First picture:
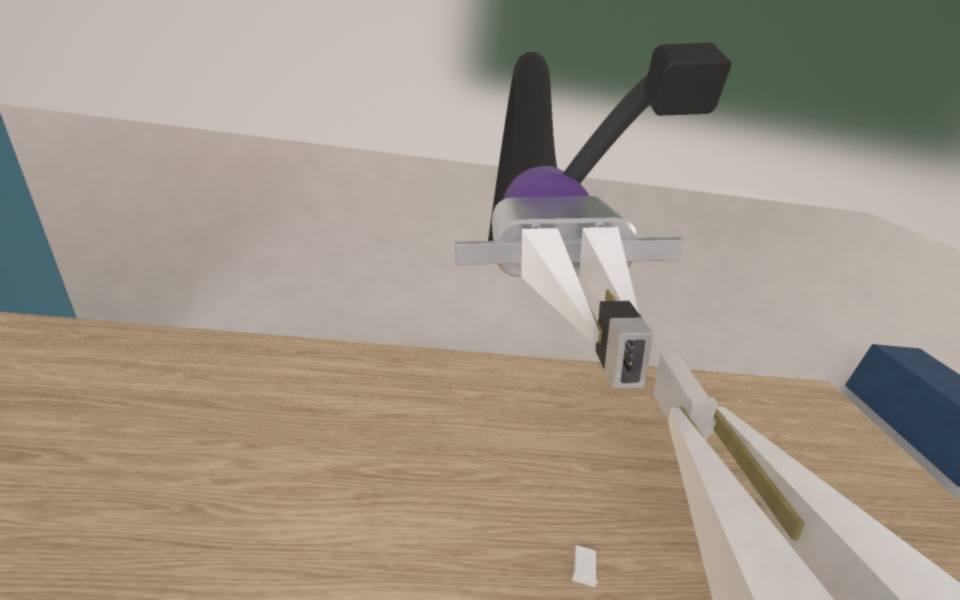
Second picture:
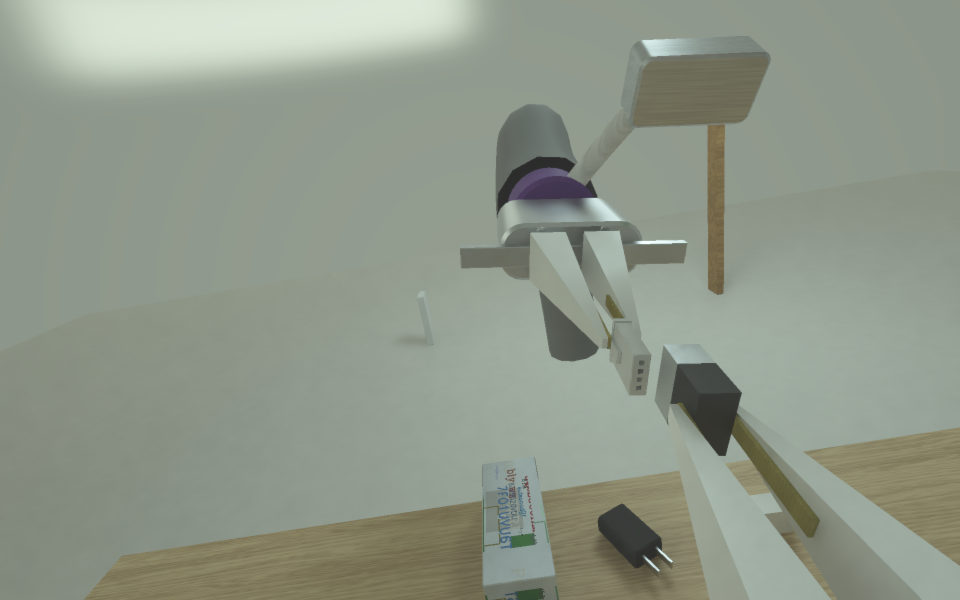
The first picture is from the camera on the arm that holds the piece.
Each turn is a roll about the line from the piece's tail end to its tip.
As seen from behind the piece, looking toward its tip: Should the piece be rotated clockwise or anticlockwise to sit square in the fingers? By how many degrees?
0.0°
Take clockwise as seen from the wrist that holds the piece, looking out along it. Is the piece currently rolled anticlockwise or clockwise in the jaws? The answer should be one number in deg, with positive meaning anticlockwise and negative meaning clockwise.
0.0
